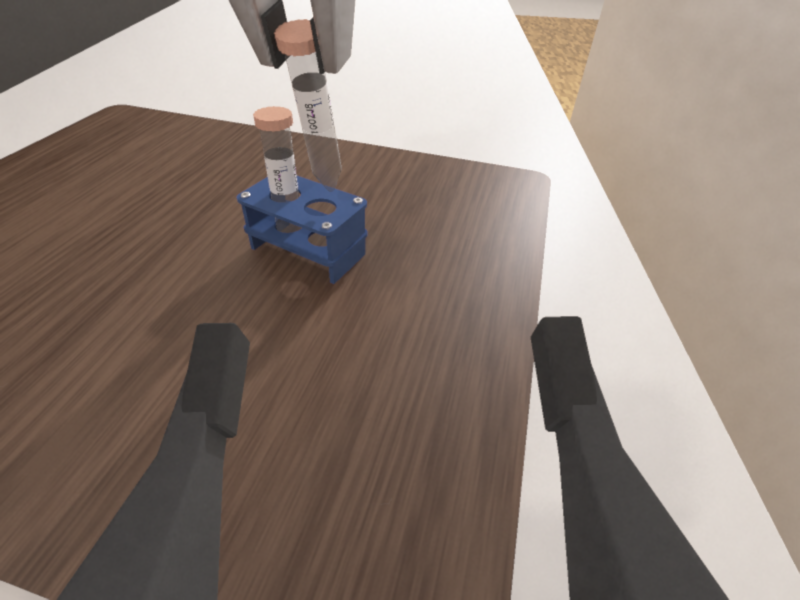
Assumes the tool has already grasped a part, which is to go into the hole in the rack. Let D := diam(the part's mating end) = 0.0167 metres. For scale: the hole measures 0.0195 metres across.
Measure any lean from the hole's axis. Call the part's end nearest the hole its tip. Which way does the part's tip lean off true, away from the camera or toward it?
Away
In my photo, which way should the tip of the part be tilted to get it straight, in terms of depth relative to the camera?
Toward the camera
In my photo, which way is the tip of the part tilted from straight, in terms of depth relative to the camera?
Away from the camera
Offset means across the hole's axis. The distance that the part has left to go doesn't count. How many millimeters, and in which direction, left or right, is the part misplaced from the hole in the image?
7.2 mm, right
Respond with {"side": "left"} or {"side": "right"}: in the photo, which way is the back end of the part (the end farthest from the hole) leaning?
{"side": "left"}
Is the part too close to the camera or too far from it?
Too far
